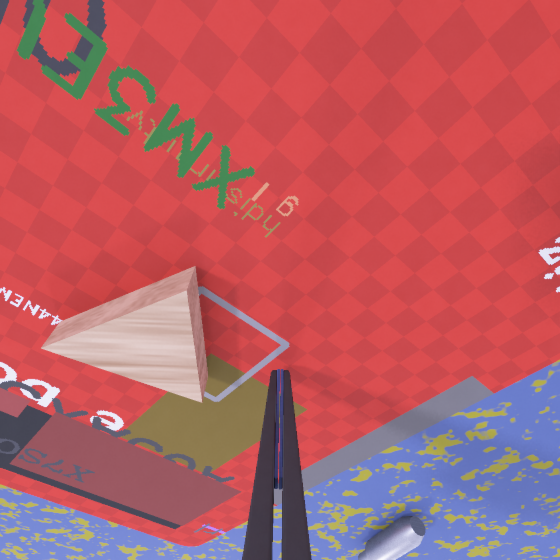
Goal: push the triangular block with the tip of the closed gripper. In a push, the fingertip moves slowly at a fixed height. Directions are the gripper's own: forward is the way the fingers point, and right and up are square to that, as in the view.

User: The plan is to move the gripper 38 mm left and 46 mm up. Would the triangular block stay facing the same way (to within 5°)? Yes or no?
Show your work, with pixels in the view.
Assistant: The push goes from (280, 374) to (149, 265).
In the view, it goes mostly left.
The center of mass is at (149, 337). Projected to the push's height, it's at (151, 333).
The push's line passes above the center of mass.
Pushing left, above the center of mass, turns it counterclockwise.
Answer: No

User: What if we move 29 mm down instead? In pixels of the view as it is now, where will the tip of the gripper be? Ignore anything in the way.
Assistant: (279, 423)
